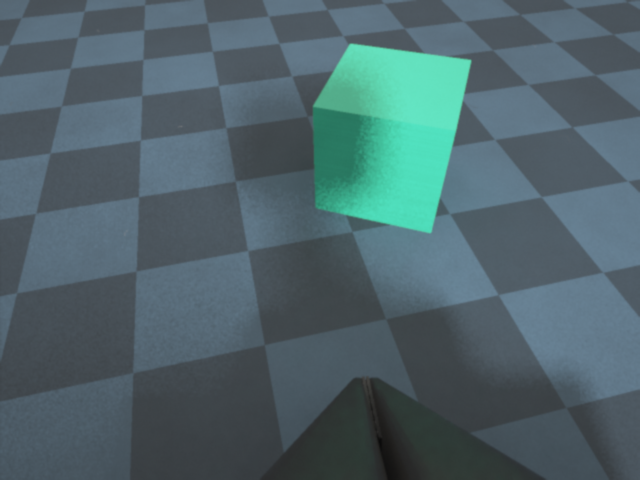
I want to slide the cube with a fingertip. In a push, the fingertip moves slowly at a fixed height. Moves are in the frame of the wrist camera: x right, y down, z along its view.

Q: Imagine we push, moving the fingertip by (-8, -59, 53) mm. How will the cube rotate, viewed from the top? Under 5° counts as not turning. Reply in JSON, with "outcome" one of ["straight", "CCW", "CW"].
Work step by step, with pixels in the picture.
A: The push goes from (365, 410) to (327, 183).
In the picture, it goes mostly up.
The center of mass is at (390, 137). Projected to the push's height, it's at (386, 167).
The push's line passes left of the center of mass.
Pushing up, left of the center of mass, turns it clockwise.
Answer: {"outcome": "CW"}
